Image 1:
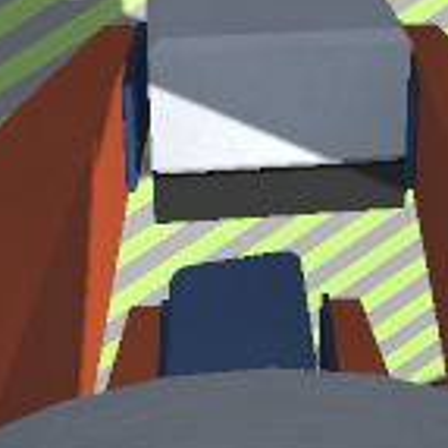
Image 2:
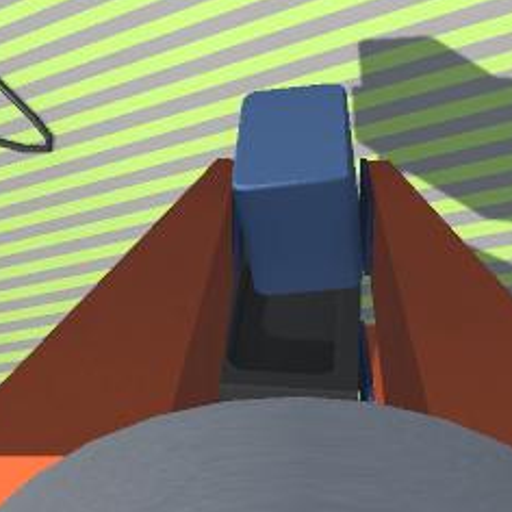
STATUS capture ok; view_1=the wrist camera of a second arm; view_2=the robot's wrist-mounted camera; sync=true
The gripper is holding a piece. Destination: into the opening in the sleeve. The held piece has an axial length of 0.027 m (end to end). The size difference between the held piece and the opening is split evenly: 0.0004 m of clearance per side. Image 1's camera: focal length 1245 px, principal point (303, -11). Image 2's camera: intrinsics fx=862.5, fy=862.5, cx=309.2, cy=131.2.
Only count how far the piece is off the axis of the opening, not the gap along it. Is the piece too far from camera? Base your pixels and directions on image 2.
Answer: No
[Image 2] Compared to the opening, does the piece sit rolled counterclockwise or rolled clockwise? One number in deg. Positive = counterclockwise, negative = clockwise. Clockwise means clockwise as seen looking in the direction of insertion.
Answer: 3
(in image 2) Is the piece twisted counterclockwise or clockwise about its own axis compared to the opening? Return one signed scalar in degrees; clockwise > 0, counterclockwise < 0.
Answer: -3
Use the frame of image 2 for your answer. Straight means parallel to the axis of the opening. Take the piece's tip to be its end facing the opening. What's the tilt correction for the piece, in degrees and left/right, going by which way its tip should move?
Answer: 8° left
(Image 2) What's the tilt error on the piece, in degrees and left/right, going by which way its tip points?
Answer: 8° right
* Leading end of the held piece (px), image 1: (237, 316)
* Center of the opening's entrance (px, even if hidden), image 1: (263, 141)
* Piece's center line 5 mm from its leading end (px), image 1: (242, 343)
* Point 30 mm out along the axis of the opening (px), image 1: (265, 316)
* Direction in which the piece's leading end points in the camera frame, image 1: [-0.13, -0.93, -0.35]
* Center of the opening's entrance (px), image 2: (288, 308)
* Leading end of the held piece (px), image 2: (309, 236)
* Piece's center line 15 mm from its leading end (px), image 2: (300, 178)
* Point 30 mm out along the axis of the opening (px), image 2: (288, 208)
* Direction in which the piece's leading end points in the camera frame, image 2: [0.12, 0.83, 0.55]
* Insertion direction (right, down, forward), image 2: [-0.01, 0.82, 0.57]
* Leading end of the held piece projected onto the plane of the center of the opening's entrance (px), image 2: (307, 324)
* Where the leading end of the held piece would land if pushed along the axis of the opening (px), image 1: (234, 157)
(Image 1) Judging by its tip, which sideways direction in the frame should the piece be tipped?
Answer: Right
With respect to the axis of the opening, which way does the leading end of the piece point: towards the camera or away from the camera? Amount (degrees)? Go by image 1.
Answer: 1° towards
